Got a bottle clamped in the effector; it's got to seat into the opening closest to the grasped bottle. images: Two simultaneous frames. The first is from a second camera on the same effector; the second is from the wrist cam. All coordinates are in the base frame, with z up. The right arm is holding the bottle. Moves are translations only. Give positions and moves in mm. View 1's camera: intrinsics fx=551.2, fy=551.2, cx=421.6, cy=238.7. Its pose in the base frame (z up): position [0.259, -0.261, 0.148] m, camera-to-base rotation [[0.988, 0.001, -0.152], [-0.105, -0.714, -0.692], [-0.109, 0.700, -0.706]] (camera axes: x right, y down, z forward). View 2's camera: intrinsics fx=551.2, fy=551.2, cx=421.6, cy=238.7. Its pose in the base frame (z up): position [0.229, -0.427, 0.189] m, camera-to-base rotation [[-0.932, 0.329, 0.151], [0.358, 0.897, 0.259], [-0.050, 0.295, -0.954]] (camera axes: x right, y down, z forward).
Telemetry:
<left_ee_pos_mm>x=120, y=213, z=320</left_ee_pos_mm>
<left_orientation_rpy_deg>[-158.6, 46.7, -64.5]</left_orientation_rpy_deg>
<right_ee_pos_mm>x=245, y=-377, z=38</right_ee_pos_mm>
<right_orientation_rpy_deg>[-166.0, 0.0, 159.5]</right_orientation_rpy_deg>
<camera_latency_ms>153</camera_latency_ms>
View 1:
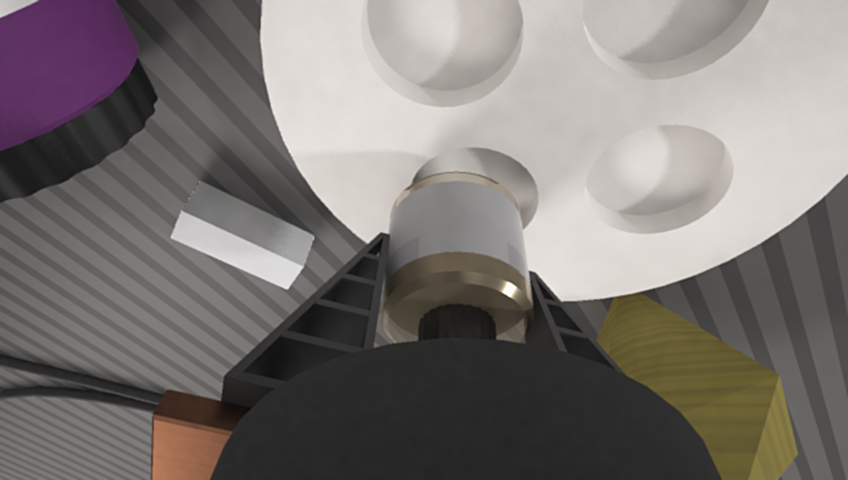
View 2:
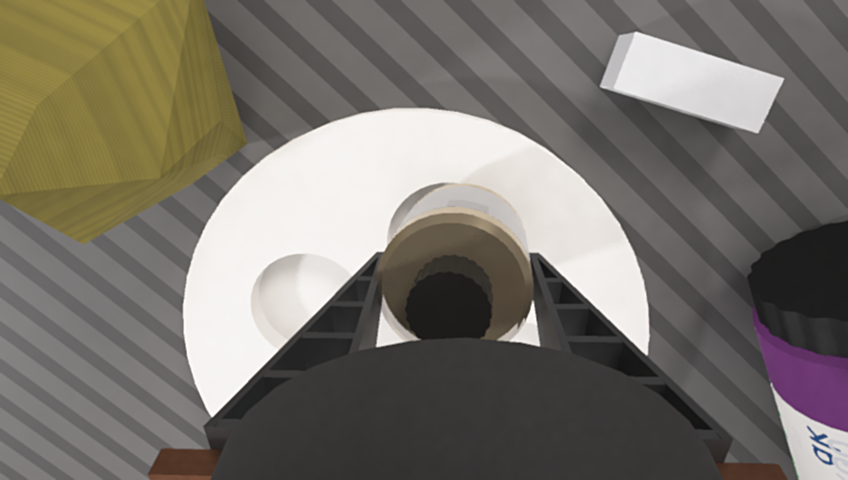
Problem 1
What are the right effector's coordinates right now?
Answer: x=245, y=-377, z=38
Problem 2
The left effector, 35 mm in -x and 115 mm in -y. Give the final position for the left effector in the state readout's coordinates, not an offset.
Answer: x=85, y=98, z=320
